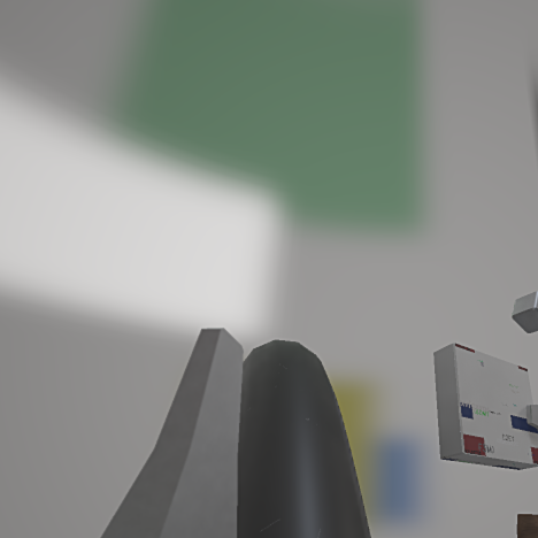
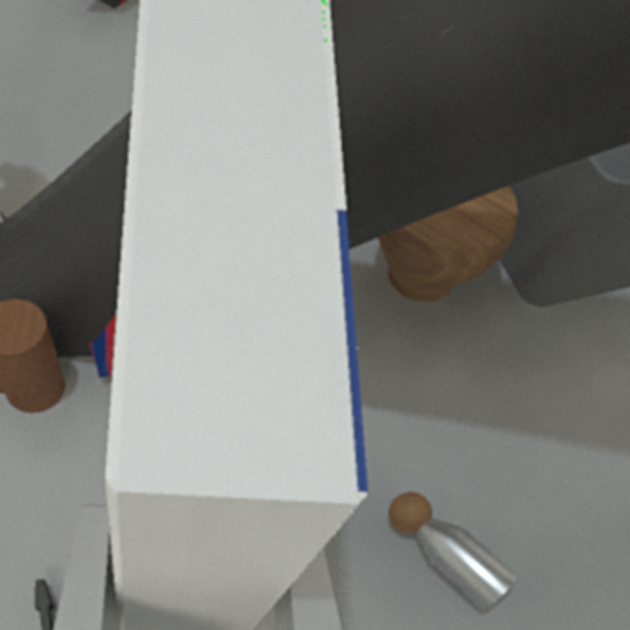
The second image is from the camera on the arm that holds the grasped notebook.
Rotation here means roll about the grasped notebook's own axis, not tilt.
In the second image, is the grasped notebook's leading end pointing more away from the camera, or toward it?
Away

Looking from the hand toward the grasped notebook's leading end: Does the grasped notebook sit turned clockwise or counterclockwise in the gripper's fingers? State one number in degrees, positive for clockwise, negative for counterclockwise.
5

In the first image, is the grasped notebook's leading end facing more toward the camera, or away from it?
Toward
